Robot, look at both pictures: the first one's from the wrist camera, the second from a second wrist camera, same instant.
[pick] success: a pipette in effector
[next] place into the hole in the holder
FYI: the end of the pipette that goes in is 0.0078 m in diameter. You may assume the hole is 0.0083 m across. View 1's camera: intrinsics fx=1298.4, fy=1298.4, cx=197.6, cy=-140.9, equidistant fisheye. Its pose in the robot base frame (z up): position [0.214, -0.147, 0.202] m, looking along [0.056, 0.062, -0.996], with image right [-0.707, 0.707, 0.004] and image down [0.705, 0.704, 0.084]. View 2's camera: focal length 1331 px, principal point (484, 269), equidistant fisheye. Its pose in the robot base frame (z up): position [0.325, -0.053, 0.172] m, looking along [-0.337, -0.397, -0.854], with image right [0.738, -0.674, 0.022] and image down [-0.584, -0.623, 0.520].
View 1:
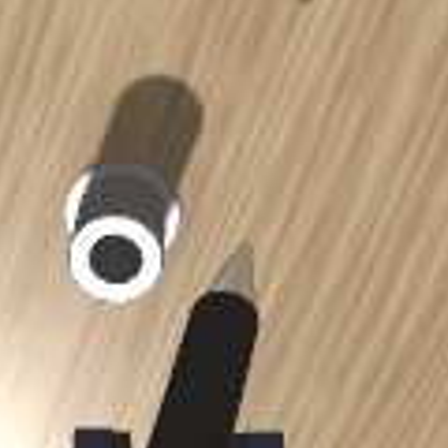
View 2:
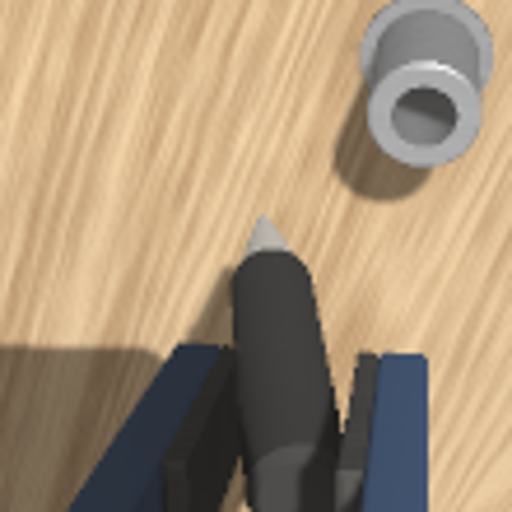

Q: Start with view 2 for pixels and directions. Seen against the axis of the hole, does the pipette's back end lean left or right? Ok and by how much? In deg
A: Right, 9 deg

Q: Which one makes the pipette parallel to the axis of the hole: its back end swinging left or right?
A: Left

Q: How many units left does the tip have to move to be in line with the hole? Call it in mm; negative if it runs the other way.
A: -18

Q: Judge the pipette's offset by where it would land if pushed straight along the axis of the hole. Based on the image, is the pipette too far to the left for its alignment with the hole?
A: Yes

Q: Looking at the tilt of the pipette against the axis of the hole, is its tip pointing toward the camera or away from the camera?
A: Away

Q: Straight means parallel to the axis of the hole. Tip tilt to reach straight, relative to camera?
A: 9° toward the camera.

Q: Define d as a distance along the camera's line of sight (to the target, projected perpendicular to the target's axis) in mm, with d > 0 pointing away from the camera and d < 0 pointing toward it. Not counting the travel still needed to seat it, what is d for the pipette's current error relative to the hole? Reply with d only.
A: 10

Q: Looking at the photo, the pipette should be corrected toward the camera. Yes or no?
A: Yes
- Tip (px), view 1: (245, 244)
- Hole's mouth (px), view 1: (115, 259)
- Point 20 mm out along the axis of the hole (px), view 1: (107, 315)
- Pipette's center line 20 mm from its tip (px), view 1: (224, 322)
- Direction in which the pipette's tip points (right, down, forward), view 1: [0.17, -0.22, 0.96]
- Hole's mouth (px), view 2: (424, 117)
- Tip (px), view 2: (263, 221)
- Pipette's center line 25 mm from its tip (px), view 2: (274, 309)
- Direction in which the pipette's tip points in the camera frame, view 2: [-0.20, -0.39, 0.90]
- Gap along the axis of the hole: 14 mm
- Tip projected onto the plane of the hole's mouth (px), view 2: (276, 169)
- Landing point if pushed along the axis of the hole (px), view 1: (242, 211)

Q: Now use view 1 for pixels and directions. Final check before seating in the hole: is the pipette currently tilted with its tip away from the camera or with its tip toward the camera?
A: It is tilted with its tip 8° toward the camera.

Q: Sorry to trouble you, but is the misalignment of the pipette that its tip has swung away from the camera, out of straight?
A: No
